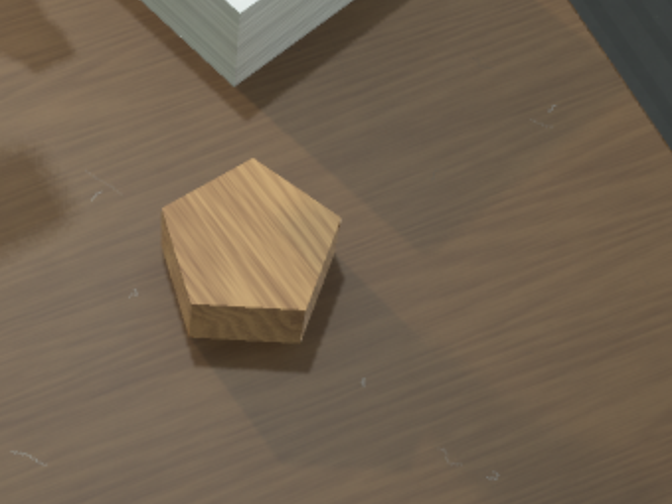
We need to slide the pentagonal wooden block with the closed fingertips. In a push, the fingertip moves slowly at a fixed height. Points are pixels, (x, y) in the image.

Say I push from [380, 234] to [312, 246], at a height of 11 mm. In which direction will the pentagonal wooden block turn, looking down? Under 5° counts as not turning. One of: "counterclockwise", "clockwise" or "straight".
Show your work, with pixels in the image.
In the image, it goes mostly left.
The center of mass is at [248, 256].
The push's line passes through the center of mass.
Pushing left, through the center of mass, slides it with almost no turn.
Answer: straight
